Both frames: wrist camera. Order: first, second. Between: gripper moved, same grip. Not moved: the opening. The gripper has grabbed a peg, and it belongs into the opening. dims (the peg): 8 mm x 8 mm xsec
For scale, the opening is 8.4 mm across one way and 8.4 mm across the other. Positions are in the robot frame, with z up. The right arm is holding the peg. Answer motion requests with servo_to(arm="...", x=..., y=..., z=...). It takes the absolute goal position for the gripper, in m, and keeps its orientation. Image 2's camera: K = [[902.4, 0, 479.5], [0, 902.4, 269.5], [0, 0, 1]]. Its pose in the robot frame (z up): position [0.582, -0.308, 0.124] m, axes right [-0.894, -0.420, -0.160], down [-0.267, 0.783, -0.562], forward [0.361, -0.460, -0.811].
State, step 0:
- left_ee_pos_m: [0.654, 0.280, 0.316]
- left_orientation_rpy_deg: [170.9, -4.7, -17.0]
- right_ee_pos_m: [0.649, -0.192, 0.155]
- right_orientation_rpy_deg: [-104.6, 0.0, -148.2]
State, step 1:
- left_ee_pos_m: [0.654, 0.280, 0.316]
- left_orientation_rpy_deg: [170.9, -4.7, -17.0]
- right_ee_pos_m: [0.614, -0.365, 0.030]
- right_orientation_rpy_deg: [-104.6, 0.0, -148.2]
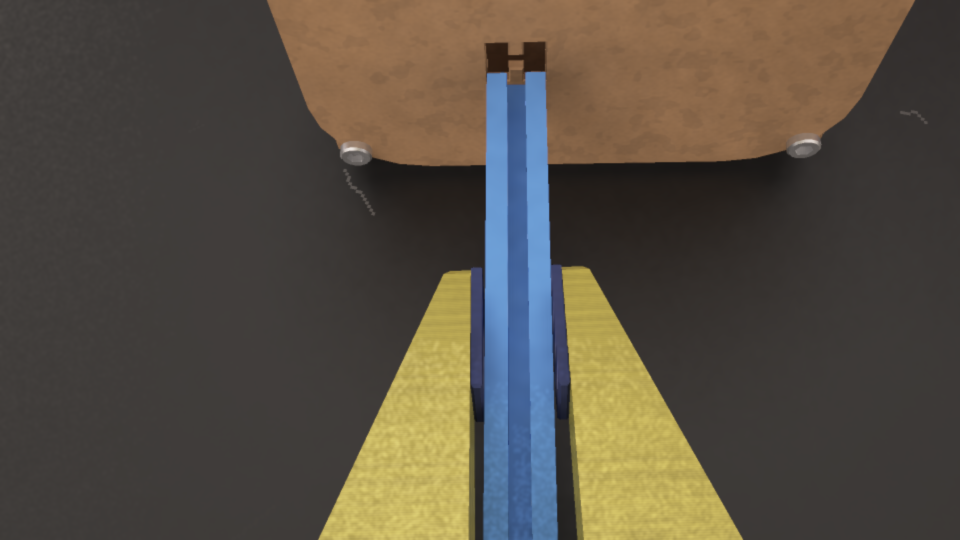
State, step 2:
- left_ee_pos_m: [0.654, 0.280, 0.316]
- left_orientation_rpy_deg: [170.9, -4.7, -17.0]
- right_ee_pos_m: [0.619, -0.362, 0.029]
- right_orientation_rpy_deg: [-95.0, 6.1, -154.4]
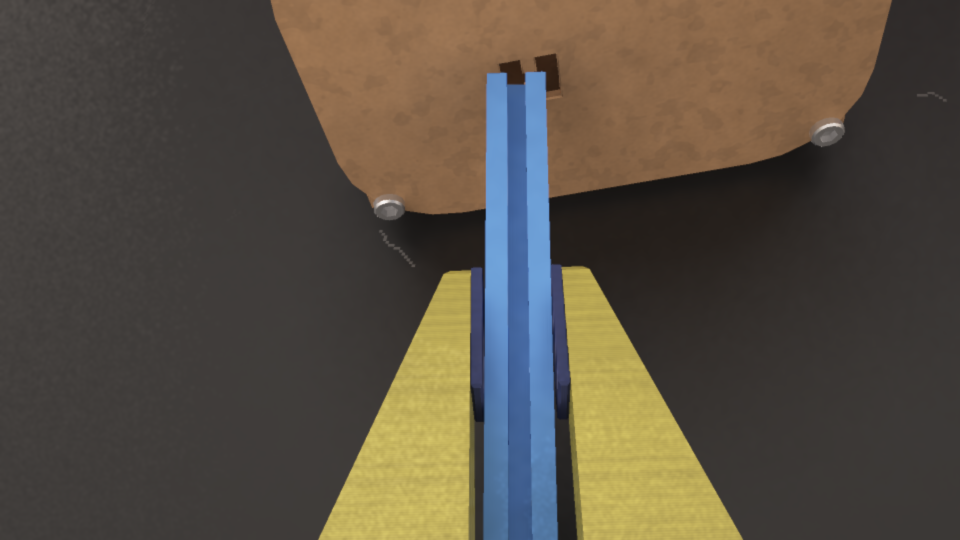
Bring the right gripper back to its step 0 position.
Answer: servo_to(arm="right", x=0.649, y=-0.192, z=0.155)
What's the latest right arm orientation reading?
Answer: [-95.0, 6.1, -154.4]
